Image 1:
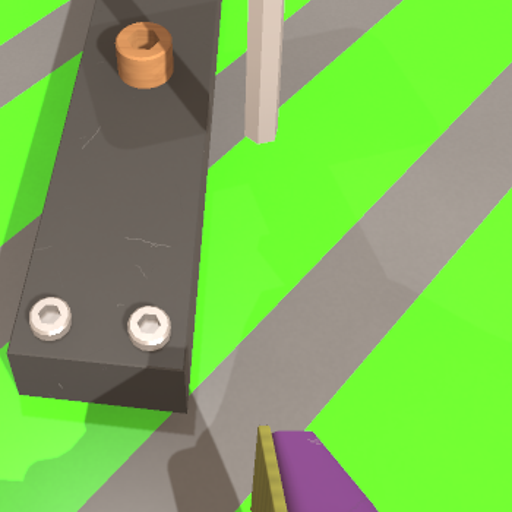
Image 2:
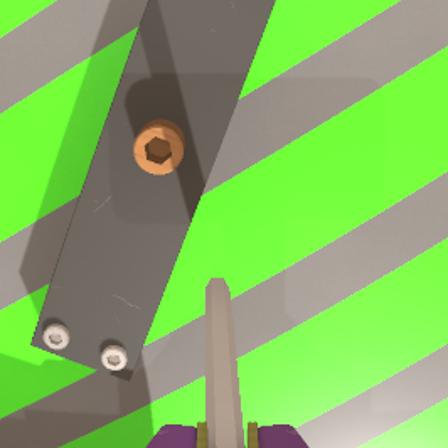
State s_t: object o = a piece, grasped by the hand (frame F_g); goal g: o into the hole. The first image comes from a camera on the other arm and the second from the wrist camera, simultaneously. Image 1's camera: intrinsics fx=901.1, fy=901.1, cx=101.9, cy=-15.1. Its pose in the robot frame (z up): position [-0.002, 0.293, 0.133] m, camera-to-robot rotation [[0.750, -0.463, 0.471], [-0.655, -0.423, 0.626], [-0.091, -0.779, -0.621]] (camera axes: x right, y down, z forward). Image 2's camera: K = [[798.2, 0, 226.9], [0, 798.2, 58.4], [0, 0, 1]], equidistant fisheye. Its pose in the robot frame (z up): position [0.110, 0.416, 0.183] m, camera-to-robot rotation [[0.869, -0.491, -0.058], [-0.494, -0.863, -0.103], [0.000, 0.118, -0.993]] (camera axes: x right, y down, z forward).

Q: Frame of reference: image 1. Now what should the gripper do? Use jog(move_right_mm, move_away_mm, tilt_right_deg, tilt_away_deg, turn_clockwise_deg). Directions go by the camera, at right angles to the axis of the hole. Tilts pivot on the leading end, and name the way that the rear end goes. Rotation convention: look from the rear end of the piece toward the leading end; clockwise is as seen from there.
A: jog(-19.6, 25.9, -1, -3, 20)
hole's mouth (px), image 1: [143, 39]
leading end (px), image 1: [261, 133]
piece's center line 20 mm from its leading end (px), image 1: [265, 36]
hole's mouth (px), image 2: [158, 150]
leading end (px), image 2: [217, 288]
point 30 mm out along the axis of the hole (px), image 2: [143, 190]
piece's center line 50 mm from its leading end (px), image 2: [222, 395]
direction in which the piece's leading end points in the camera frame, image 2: [-0.03, -0.07, 1.00]
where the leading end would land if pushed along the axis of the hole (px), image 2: [217, 283]
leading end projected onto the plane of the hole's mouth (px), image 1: [260, 143]
